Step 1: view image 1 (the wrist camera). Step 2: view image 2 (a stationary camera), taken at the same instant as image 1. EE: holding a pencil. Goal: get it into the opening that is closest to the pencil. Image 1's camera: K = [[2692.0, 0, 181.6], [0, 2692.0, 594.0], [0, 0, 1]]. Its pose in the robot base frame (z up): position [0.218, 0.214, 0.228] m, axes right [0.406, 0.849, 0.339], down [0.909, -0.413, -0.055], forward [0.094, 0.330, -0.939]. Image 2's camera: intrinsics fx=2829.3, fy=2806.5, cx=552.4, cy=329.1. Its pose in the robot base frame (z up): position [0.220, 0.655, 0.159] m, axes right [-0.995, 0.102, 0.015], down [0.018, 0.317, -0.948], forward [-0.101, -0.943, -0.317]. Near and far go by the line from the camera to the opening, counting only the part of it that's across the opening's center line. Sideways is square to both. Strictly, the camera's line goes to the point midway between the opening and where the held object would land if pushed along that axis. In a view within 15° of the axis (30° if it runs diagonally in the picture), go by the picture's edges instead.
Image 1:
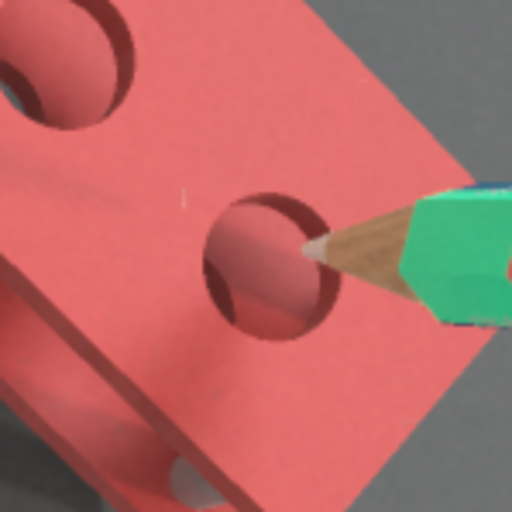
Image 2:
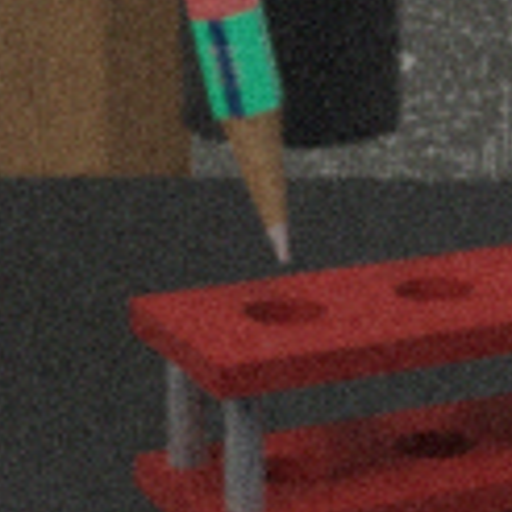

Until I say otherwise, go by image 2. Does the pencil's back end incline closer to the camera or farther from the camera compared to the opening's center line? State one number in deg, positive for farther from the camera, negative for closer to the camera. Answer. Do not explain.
-1

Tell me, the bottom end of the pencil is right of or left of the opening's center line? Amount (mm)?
0.1 mm right

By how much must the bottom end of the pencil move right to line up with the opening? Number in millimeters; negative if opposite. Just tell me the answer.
-0.1

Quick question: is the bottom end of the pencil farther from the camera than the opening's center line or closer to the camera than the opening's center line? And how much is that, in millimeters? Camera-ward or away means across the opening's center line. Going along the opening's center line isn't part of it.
0.1 mm farther

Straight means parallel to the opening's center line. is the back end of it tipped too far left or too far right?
left

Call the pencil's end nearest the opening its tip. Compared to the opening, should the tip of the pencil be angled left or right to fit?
Left.
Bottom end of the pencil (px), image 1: (307, 249)
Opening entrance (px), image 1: (273, 267)
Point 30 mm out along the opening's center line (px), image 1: (445, 188)
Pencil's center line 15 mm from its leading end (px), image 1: (410, 252)
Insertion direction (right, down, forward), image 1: [-0.34, 0.05, 0.94]
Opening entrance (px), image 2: (284, 311)
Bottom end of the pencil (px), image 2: (284, 260)
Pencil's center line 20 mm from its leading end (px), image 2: (251, 118)
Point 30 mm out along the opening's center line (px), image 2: (281, 93)
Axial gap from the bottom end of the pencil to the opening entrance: 7.1 mm
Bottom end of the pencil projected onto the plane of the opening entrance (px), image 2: (285, 311)
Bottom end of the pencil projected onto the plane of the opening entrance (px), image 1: (271, 265)
